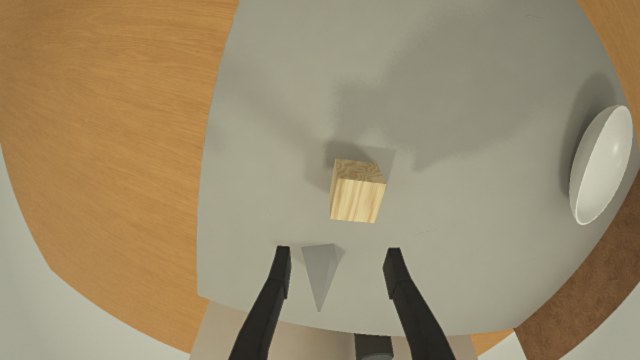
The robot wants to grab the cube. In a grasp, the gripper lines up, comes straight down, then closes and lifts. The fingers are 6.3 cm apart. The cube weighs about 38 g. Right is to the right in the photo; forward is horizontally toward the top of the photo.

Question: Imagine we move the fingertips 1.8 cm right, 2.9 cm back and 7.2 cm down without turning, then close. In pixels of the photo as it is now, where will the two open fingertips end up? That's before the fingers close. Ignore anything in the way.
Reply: (320, 223) and (383, 224)

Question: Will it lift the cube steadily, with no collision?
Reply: No

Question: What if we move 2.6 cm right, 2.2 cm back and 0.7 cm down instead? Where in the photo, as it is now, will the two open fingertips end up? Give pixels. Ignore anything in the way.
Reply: (329, 270) and (409, 268)

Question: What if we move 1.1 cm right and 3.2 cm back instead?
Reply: (309, 286) and (391, 285)

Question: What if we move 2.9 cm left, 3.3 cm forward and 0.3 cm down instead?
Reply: (239, 213) and (344, 217)

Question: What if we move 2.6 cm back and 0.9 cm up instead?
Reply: (292, 290) and (380, 290)

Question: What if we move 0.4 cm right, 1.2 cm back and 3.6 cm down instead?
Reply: (301, 234) and (378, 235)

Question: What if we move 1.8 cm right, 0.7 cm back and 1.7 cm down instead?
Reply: (318, 247) and (401, 247)

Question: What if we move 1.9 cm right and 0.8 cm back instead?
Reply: (320, 265) and (408, 263)

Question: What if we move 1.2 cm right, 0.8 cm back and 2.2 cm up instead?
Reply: (308, 292) and (406, 290)
